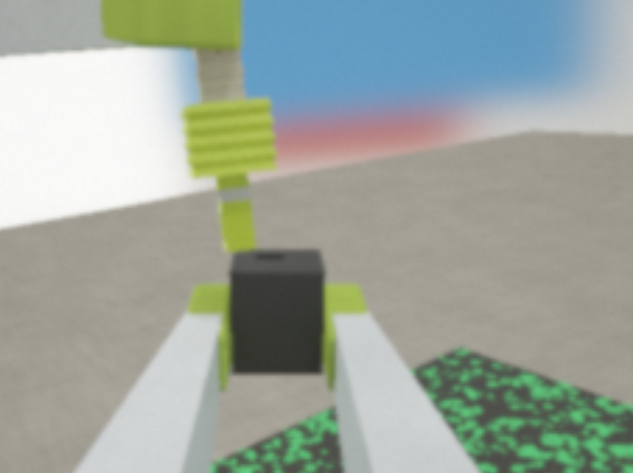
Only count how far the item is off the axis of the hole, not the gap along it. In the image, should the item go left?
No
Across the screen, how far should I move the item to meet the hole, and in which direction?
6 mm to the right
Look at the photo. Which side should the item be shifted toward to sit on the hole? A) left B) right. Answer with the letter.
B
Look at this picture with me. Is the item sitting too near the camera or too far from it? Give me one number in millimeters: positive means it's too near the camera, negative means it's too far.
+21 mm
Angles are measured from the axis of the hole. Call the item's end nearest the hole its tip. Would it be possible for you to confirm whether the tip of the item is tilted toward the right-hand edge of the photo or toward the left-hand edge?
It is tilted toward the right-hand edge.
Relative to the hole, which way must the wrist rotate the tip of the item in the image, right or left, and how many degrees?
Left, 5.6 degrees
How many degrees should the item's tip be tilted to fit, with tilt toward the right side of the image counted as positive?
-5.6°
